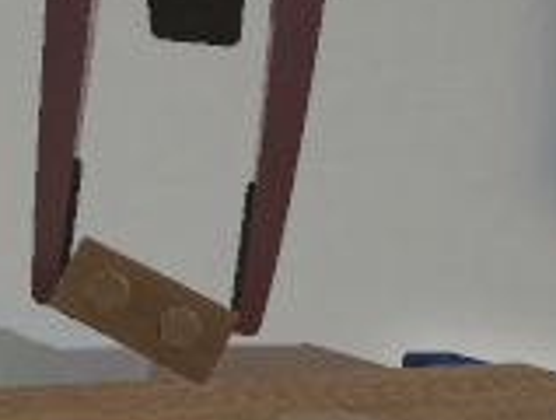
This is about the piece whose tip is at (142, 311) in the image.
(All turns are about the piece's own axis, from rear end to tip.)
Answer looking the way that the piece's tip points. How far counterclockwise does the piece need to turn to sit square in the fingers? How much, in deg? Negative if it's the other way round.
-19

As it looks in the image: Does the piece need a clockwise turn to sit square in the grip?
No

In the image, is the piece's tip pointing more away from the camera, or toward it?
Toward

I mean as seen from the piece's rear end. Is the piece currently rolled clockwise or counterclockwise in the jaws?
Counterclockwise

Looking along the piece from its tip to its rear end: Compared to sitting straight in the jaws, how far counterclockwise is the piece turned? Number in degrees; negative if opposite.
-19
